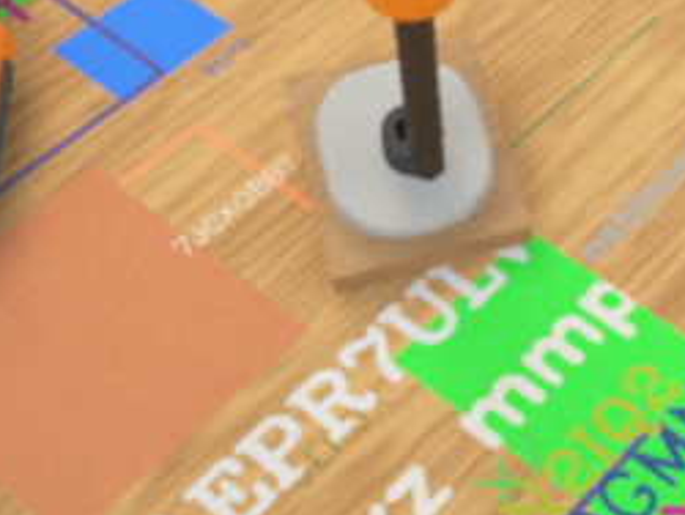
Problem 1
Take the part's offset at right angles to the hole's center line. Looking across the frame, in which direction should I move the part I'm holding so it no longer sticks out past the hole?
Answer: To the left.
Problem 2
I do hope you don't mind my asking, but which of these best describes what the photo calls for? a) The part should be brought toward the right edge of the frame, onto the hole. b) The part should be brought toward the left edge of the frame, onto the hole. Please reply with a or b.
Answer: b
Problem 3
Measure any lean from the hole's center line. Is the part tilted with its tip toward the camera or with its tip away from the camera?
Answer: It's tilted 3.5° with its tip toward the camera.
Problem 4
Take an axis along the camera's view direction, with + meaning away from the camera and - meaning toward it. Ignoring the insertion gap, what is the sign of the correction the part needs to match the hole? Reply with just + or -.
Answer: +
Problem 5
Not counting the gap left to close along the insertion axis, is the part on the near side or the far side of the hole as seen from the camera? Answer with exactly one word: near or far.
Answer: near
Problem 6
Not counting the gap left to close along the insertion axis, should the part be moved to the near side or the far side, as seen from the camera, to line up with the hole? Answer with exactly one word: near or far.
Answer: far
